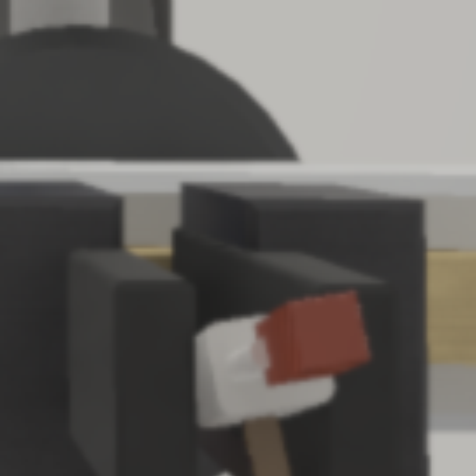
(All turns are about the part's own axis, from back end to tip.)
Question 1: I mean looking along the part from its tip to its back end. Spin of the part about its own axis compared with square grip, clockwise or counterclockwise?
Counterclockwise
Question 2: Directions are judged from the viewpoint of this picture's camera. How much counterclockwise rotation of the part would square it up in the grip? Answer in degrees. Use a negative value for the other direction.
-9.9
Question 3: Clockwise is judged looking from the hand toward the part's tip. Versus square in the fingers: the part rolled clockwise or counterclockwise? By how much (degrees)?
Clockwise, 9.9°
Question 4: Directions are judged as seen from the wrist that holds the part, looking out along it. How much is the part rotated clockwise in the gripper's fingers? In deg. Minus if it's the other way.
+9.9
